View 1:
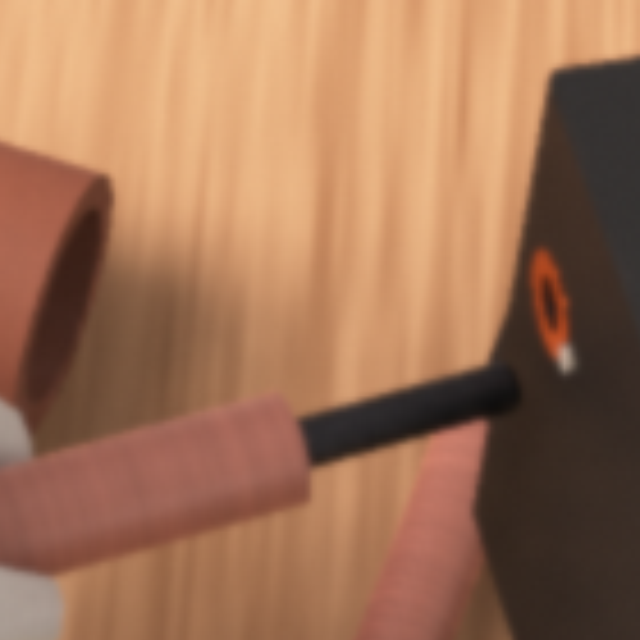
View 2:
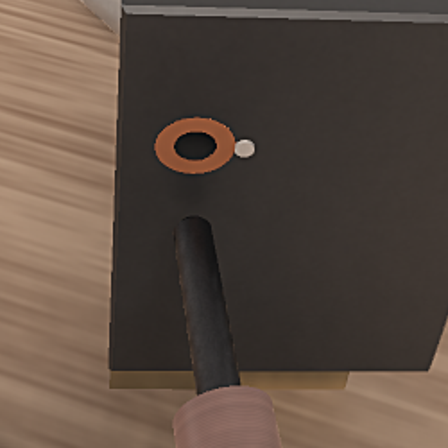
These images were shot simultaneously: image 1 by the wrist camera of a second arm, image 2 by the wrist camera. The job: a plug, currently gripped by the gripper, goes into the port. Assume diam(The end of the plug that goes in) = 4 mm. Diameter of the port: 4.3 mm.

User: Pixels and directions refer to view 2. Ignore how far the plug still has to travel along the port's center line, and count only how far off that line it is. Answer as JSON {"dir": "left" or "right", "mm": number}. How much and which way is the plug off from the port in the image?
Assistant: {"dir": "left", "mm": 0.7}
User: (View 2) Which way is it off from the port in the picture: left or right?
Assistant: Left
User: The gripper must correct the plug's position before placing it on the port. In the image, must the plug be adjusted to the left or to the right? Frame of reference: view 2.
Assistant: To the right
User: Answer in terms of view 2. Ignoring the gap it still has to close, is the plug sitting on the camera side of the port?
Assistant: No
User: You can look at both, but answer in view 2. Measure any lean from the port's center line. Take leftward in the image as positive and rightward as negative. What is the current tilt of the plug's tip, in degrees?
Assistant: 7°
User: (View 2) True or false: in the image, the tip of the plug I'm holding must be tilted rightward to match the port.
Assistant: True
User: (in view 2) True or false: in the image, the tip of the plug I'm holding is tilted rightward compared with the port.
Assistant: False
